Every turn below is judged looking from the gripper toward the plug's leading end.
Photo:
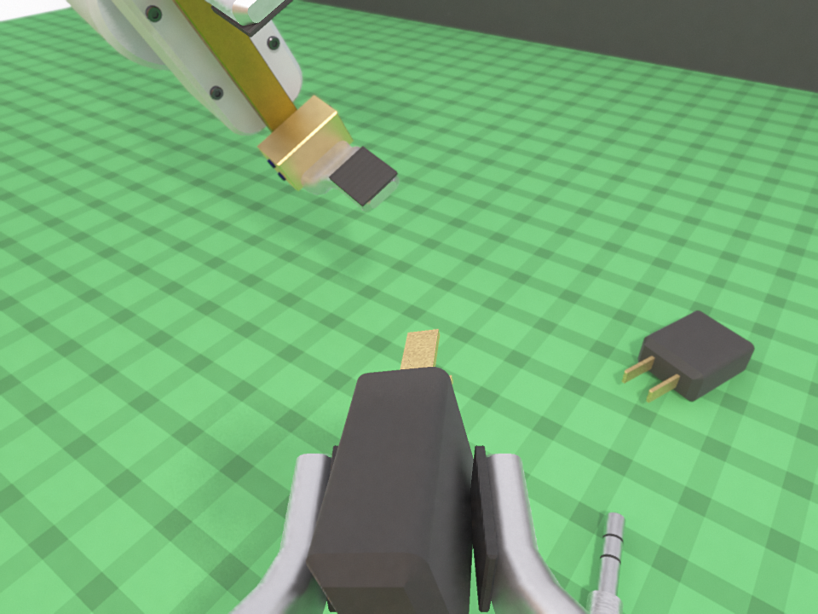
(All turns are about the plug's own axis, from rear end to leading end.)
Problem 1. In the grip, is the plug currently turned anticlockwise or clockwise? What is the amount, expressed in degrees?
Anticlockwise, 14°
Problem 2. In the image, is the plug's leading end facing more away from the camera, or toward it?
Away
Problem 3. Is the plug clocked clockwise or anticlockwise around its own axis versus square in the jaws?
Anticlockwise
